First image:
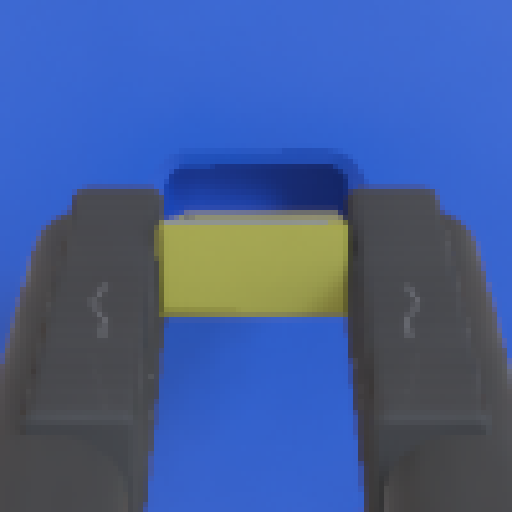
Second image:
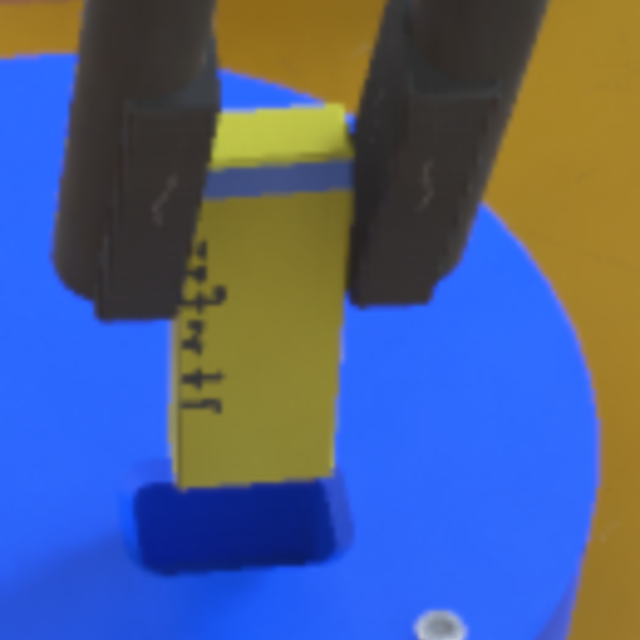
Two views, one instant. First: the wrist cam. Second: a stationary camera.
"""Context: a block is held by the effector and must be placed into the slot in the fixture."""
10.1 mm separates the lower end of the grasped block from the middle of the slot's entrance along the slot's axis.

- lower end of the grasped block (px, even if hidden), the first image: [263, 249]
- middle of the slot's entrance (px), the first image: [257, 222]
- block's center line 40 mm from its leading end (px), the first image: [253, 268]
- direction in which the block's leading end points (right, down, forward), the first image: [0.02, 0.09, 1.00]
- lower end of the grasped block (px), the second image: [249, 460]
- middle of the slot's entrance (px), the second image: [235, 512]
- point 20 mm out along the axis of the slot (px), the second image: [248, 383]
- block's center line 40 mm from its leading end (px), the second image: [264, 153]
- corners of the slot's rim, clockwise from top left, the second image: [129, 473], [323, 459], [342, 551], [144, 566]
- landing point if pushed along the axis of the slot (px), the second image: [243, 524]
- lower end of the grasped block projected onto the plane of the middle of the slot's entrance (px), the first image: [263, 237]
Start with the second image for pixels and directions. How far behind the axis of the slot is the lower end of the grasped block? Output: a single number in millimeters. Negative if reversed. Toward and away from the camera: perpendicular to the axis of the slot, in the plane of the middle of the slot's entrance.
-1.5
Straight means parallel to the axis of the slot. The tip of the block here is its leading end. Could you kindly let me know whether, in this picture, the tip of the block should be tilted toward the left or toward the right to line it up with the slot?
The tip should be tilted toward the left.
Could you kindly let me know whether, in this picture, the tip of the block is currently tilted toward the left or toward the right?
The tip is tilted toward the right.
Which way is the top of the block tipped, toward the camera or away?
away
